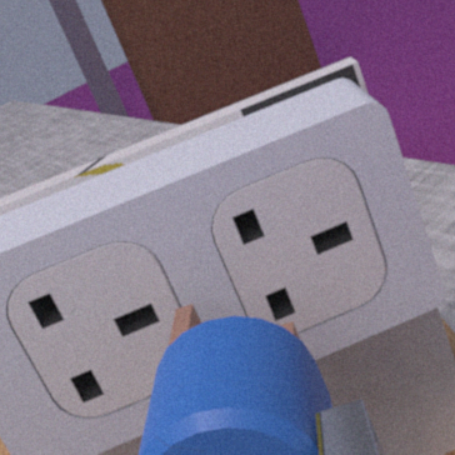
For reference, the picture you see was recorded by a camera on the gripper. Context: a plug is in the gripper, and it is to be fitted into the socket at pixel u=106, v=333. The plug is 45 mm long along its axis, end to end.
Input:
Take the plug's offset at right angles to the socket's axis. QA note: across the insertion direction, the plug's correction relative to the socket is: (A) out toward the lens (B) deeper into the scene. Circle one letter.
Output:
A
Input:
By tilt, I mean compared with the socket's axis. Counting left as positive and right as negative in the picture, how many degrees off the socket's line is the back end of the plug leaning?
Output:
10.5°
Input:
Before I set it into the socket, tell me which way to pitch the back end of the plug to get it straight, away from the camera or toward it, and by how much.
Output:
Toward the camera by 2.9°
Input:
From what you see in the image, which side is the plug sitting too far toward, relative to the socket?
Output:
The right
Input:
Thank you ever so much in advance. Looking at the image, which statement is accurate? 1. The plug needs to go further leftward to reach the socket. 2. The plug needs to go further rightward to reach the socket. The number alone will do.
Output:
1
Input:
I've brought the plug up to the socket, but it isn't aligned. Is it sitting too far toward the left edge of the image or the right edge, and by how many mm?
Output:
The right edge, 31.4 mm
